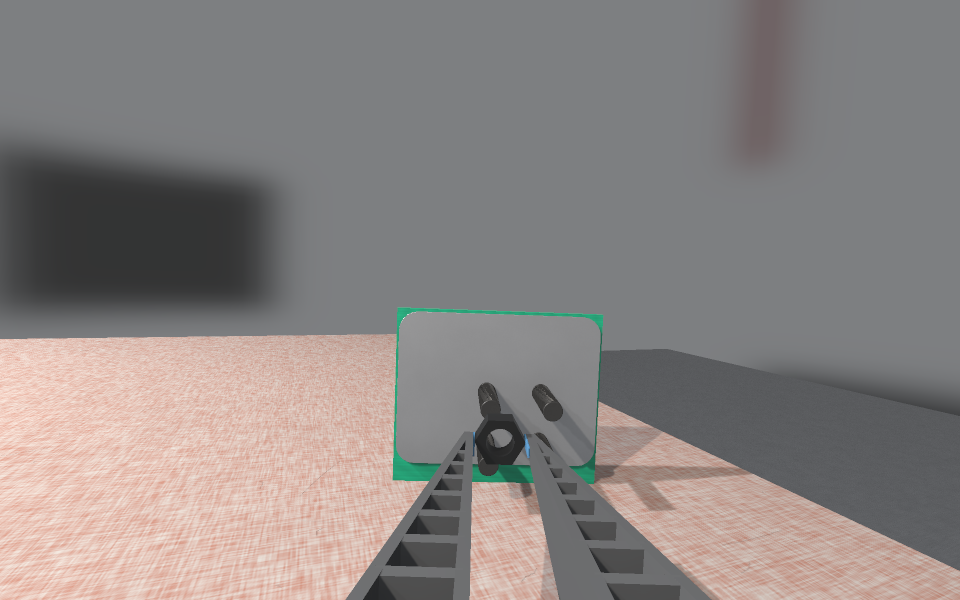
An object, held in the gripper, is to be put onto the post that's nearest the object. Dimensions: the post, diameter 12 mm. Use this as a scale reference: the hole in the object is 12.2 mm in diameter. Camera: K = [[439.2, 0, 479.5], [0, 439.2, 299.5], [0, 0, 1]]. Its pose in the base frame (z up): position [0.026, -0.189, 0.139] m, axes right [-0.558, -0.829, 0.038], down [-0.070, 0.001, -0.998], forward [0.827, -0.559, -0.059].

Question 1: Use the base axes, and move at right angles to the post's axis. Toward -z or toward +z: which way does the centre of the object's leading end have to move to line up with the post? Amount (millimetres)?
-z, 4 mm
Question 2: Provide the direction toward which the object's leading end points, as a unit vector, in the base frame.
[0.83, -0.55, 0.00]
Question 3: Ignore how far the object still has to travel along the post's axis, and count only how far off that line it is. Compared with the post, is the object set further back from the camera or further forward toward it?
Further forward
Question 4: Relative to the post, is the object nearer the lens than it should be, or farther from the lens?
Nearer
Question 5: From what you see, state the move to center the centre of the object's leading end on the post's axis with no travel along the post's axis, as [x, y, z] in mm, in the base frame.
[0.2, 0.3, -4.5]
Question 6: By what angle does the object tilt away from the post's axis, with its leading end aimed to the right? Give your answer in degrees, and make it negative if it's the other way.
2
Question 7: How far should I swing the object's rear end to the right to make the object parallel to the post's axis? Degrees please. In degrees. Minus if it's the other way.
2
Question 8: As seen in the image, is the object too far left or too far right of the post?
Too far right
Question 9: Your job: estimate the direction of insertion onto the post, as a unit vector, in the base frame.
[0.85, -0.52, 0.00]
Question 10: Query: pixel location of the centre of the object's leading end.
(498, 434)
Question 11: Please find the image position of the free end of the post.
(490, 410)
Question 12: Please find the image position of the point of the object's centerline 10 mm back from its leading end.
(500, 442)
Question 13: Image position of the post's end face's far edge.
(492, 420)
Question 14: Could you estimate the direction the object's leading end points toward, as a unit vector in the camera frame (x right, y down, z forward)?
[-0.01, -0.06, 1.00]
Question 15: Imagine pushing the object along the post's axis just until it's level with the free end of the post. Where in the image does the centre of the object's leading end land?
(491, 402)
